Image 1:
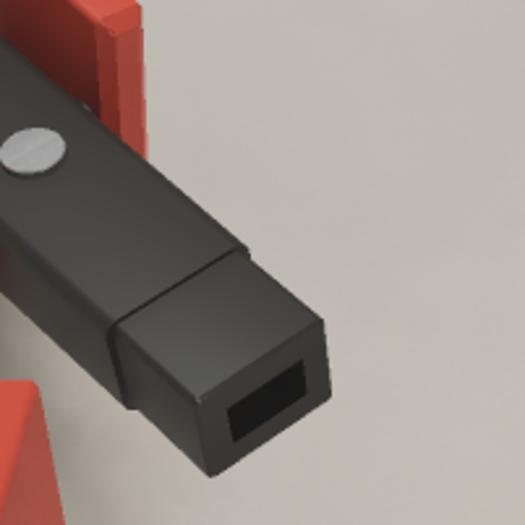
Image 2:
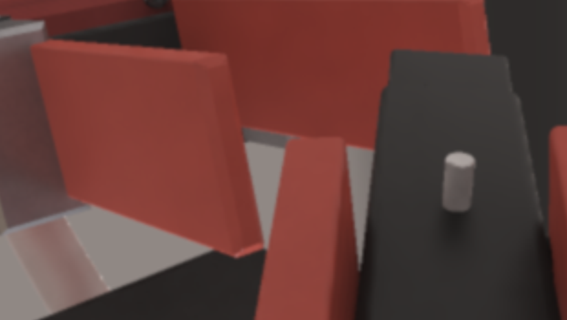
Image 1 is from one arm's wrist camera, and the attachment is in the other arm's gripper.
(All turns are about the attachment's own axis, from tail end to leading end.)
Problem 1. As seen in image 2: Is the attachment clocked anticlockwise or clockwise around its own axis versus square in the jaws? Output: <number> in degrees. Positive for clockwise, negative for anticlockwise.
7

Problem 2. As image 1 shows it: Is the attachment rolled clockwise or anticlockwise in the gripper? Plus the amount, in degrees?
7° anticlockwise

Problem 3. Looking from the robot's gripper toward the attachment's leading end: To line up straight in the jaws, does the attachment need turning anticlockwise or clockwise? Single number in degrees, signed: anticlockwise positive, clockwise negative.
7
